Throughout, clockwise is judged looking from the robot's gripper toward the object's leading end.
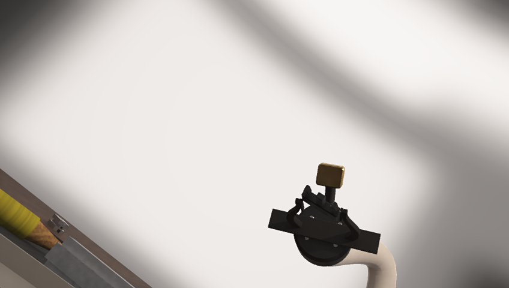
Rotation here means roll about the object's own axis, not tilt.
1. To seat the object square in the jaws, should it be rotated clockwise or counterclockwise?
clockwise

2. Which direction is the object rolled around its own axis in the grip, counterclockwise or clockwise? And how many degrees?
counterclockwise, 20 degrees
